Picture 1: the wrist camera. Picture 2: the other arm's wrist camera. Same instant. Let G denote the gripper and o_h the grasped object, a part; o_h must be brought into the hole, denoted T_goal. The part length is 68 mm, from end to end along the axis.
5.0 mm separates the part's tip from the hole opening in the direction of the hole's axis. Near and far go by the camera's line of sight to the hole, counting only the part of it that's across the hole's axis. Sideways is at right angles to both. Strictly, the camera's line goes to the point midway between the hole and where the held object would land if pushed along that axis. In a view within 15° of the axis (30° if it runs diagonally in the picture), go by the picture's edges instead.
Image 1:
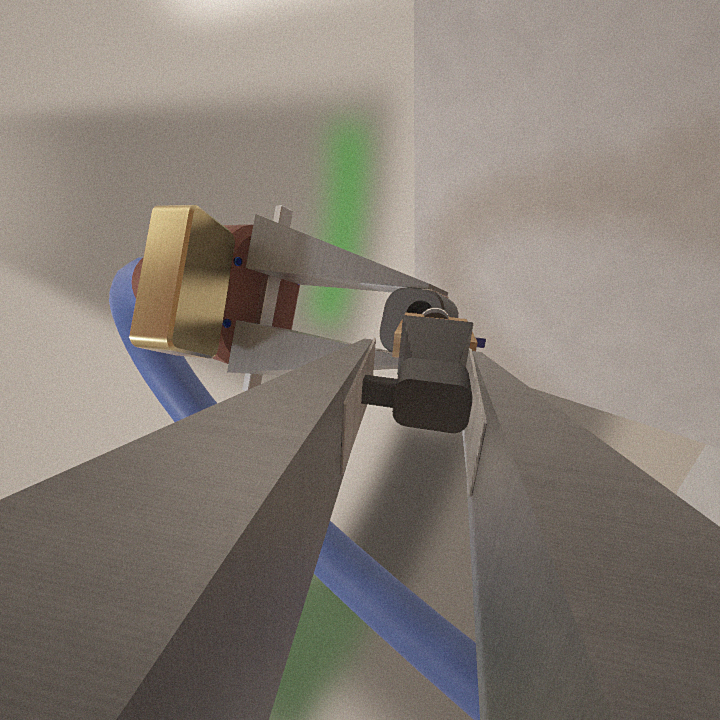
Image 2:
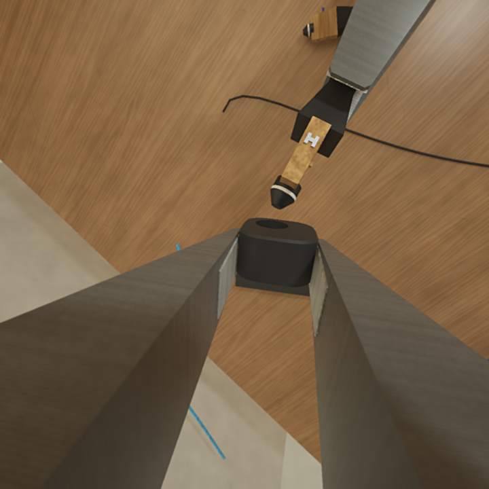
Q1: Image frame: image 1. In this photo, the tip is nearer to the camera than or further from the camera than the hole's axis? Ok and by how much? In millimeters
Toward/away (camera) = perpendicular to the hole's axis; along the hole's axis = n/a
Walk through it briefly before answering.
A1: Image 1: tip at (435, 318), hole at (419, 315)
Image 2: tip at (276, 206), hole at (272, 224)
Let g be the gap along the axis, d the offset away from image 1's camera, and s the offset downward in image 1
s ≈ -1.0 mm
In image 1 it looks -5.8 mm out along the axis: 0.46 g + 0.89 d + 0.01 s = -5.8
In image 2 it looks 7.1 mm out along the axis: 0.97 g - 0.24 d - 0.05 s = 7.1
Solving: g = 5.0 mm, d = -9.1 mm
=> nearer, 9.1 mm
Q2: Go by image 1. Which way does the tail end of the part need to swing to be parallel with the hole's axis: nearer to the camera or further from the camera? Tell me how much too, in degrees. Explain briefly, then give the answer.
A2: Tip at (435, 318)
50 mm back along its center line: (432, 372)
If it were straight, that would be at (358, 291)
The difference has a component of 81.1 px nearer to the camera
At about 3.31 px/mm, that's 81.1 / 3.31 = 24.5 mm
Its tail end leans asin(24.5 / 50) = 29° that way, so its tip points further from the camera
=> further, 29°
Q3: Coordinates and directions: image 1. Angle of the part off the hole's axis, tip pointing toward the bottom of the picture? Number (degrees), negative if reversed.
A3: -15
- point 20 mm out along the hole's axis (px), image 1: (394, 307)
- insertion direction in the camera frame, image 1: [0.56, 0.06, 0.82]
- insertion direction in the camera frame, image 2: [-0.09, 0.94, 0.33]
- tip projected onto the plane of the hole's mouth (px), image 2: (274, 218)
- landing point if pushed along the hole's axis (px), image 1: (440, 320)
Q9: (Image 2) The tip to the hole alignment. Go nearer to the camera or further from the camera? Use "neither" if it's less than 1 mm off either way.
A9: nearer
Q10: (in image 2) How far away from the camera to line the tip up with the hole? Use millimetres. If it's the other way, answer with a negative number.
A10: -9.2
